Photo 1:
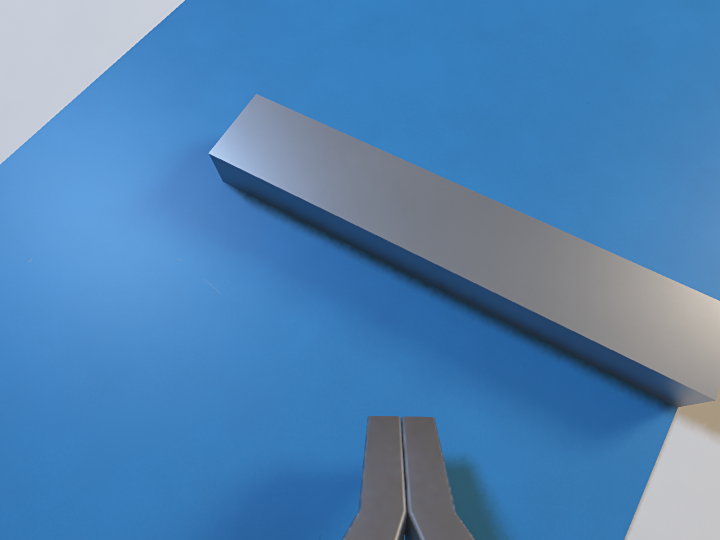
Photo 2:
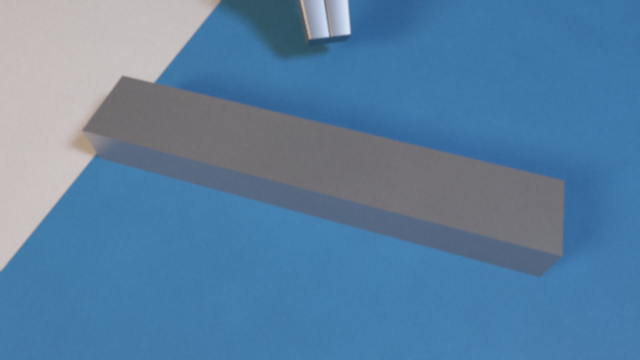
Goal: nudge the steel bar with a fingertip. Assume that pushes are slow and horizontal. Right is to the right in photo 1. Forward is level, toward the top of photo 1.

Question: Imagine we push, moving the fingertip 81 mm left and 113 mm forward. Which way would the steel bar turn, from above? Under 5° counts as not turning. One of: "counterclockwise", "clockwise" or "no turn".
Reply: no turn
